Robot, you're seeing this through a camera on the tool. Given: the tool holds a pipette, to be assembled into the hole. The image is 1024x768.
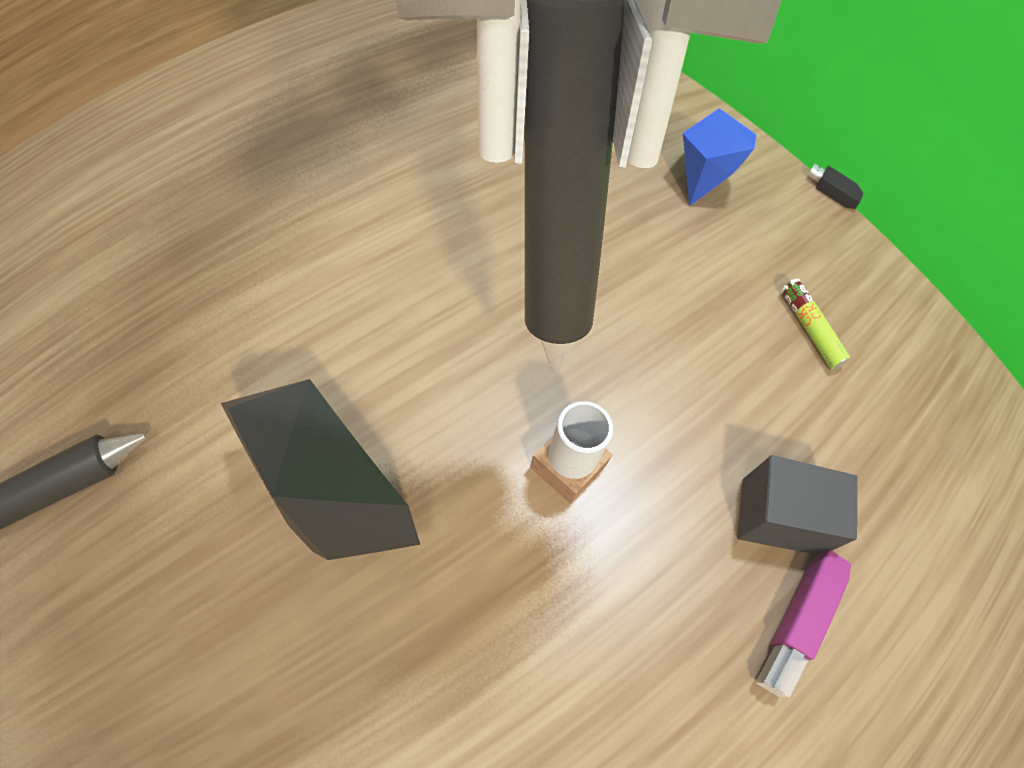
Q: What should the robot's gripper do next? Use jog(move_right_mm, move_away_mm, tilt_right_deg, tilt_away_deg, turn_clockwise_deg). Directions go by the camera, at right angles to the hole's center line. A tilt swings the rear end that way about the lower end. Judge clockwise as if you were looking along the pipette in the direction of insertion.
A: jog(13.2, -3.1, 8, -9, 0)

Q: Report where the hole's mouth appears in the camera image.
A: (585,425)

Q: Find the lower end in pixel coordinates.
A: (555,370)

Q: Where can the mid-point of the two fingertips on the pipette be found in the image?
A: (566,133)

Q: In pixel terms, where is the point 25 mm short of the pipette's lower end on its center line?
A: (559,302)

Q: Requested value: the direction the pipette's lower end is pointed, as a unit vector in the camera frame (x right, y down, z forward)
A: [0.01, 0.63, 0.78]

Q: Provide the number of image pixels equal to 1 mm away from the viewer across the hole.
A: 3.0

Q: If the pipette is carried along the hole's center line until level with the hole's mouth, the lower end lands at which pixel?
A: (547,403)

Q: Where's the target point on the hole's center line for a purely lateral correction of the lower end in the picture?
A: (598,395)

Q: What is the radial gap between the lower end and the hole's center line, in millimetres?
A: 14 mm

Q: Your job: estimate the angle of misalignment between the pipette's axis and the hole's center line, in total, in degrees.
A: 11.6°
